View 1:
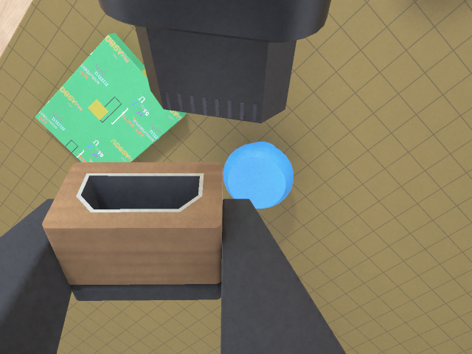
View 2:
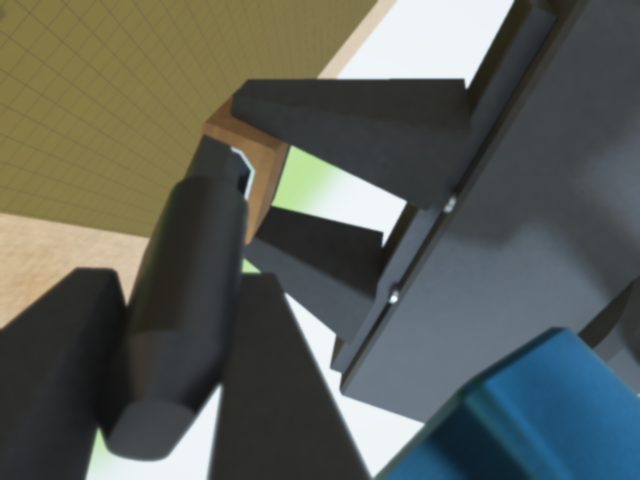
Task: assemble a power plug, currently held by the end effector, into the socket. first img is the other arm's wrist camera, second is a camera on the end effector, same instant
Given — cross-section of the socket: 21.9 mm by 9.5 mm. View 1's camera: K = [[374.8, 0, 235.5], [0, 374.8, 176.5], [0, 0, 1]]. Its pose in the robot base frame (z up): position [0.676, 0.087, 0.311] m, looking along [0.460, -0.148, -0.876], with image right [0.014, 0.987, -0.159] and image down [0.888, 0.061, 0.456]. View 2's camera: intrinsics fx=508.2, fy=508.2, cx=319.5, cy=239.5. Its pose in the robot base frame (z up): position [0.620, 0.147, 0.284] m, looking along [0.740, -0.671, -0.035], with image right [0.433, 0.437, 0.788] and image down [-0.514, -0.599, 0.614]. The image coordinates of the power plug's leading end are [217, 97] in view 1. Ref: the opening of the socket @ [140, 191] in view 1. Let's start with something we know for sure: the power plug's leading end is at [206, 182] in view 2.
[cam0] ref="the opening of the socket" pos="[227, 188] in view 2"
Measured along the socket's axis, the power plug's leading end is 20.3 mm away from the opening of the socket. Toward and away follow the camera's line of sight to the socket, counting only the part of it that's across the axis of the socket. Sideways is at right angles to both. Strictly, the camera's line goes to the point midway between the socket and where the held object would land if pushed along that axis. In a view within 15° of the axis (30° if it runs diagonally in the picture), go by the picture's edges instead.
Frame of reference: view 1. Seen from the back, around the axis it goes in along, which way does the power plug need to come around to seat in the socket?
Counterclockwise
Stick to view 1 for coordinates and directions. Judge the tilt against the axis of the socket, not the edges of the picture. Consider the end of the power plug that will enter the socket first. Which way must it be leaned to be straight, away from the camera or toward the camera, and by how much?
Toward the camera, 16°
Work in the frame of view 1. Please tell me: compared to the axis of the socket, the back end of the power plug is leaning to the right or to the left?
left
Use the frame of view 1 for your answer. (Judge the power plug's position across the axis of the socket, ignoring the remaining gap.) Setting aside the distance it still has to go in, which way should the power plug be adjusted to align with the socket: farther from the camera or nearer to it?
Farther
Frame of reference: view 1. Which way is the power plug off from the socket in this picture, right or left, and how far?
Right, 14.6 mm
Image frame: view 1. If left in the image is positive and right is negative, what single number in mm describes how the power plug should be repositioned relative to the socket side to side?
+14.6 mm
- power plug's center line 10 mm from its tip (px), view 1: [215, 41]
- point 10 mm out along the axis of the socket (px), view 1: [132, 148]
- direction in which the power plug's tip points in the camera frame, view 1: [-0.01, 0.56, 0.83]
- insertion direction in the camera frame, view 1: [-0.02, 0.77, 0.64]
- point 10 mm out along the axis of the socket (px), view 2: [211, 209]
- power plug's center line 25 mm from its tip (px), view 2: [185, 273]
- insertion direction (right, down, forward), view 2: [0.23, -0.59, 0.77]
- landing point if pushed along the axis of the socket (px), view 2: [241, 138]
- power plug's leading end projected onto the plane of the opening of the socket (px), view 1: [219, 193]
